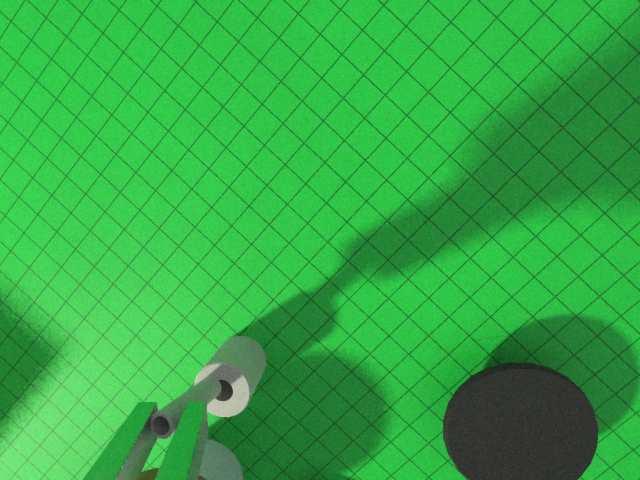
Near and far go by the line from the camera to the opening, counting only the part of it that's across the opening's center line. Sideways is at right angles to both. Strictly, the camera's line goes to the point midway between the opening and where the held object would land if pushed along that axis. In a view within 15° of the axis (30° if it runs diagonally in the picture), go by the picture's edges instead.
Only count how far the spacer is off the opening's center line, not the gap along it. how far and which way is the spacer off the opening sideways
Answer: 3 mm left

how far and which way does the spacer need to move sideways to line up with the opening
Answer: 3 mm right

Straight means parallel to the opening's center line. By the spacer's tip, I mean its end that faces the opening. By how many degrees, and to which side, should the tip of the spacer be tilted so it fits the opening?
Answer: 11° to the left

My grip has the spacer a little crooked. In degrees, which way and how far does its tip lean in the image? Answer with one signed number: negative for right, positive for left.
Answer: -11°
